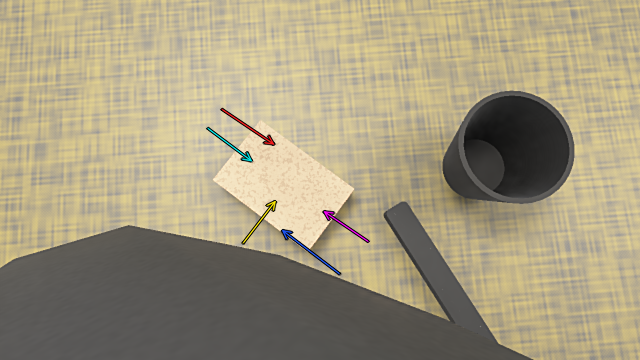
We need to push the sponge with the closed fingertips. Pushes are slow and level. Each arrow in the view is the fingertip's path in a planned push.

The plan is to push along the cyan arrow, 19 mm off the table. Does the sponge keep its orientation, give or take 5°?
Yes.
